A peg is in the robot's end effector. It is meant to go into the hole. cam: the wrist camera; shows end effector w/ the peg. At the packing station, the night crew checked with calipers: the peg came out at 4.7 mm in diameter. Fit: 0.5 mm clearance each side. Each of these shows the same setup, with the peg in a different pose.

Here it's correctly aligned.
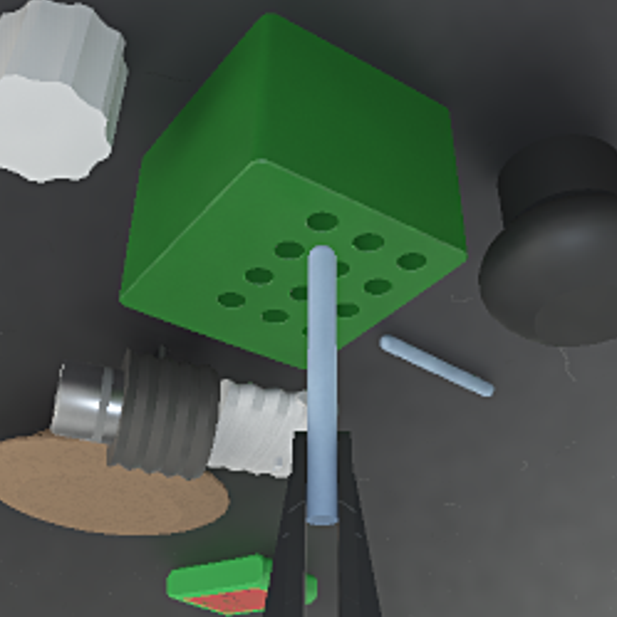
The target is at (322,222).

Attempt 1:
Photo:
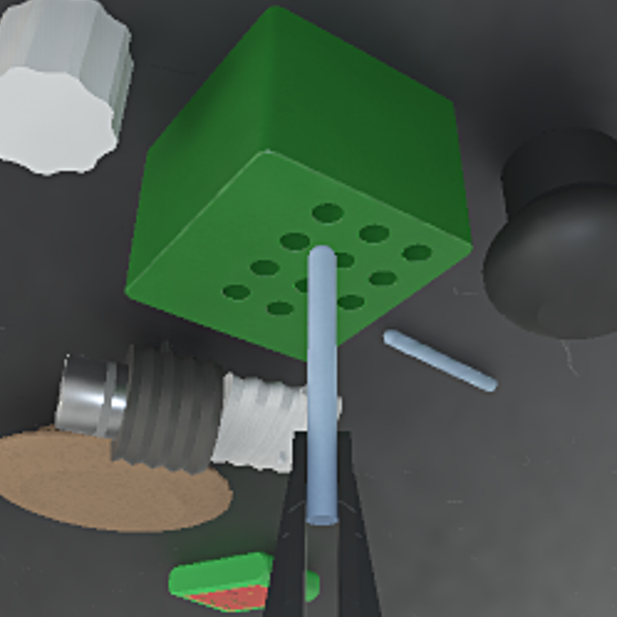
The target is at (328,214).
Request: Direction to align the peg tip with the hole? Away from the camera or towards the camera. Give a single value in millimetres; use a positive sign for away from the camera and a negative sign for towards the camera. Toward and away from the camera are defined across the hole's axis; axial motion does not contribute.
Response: 0
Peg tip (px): (322,247)
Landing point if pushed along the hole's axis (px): (322,215)

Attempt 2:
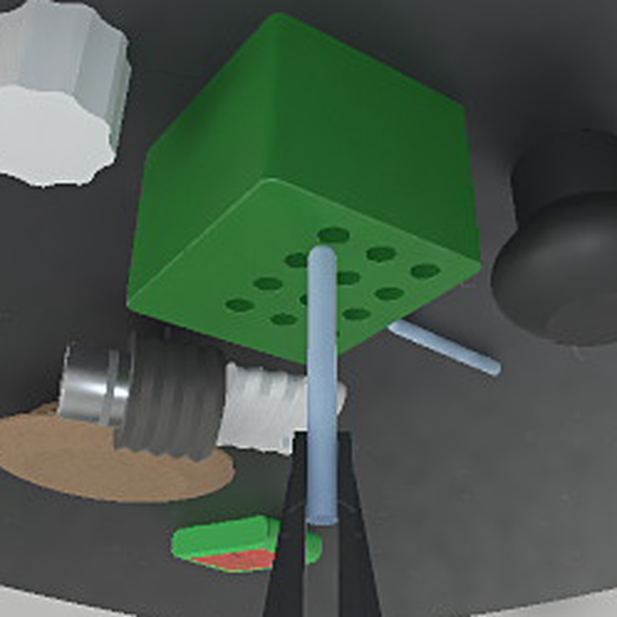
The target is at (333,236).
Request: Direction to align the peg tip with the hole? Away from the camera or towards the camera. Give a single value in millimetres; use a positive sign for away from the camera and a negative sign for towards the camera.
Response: -2
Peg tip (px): (322,247)
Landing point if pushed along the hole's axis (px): (322,242)

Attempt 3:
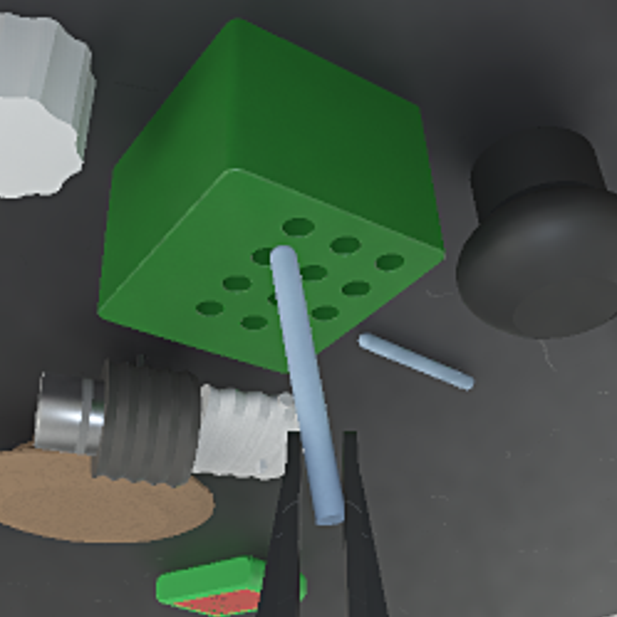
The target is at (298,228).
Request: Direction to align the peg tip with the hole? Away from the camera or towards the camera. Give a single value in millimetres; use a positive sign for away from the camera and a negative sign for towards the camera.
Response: 1
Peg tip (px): (281,247)
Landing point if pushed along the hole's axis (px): (280,226)

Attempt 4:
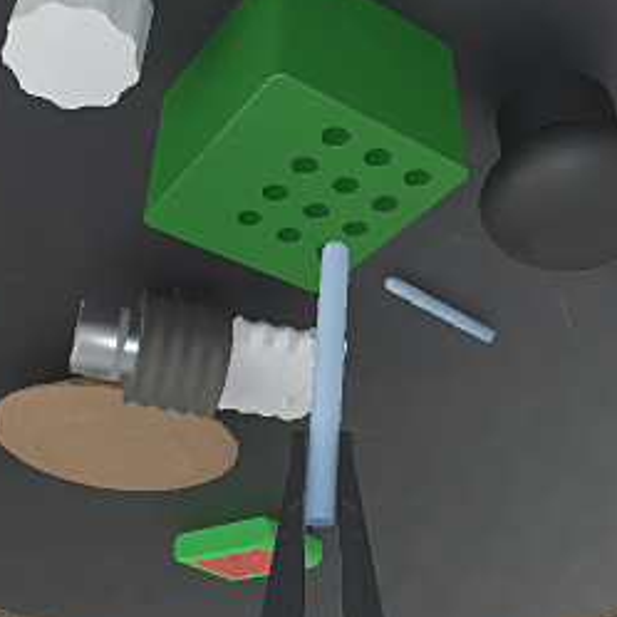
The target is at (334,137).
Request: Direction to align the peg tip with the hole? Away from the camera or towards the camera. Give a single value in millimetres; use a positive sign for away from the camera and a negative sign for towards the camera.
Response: 2
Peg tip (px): (336,243)
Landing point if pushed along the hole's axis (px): (334,130)

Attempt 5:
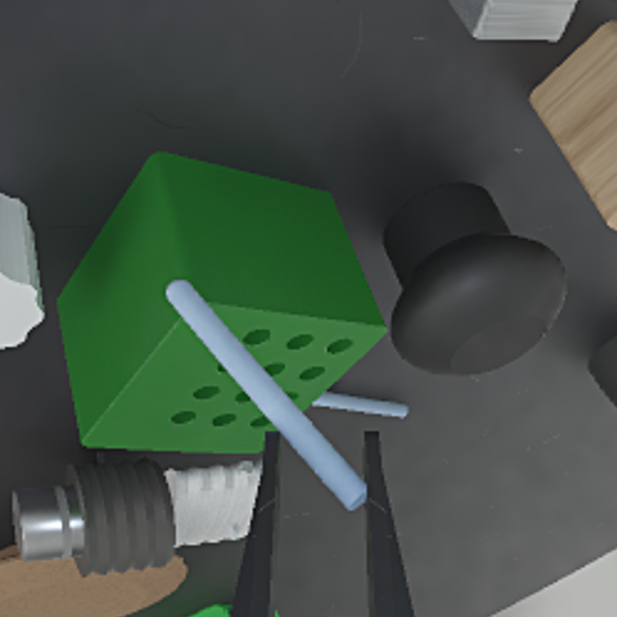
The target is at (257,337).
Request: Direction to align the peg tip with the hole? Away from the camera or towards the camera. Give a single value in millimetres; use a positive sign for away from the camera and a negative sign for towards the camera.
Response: 26
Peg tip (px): (172,284)
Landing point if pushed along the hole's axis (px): (172,282)

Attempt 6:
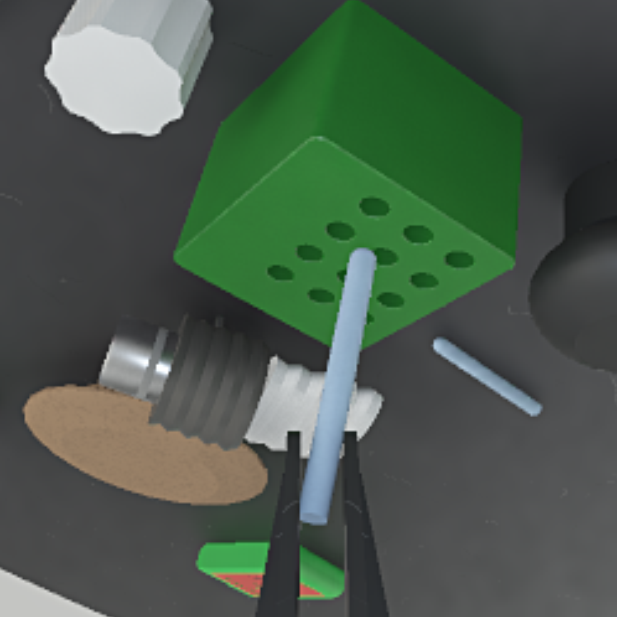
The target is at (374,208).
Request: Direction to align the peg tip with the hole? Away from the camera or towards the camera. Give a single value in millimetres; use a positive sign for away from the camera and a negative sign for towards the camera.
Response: 0
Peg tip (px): (364,250)
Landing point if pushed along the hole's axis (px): (372,208)

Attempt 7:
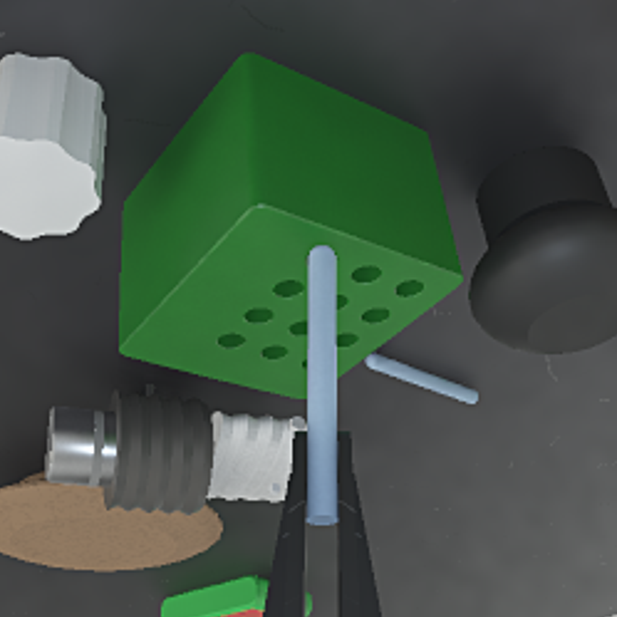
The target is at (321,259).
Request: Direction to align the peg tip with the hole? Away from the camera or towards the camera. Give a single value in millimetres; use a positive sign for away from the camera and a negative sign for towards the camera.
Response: 5
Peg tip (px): (322,247)
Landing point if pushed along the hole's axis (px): (321,243)
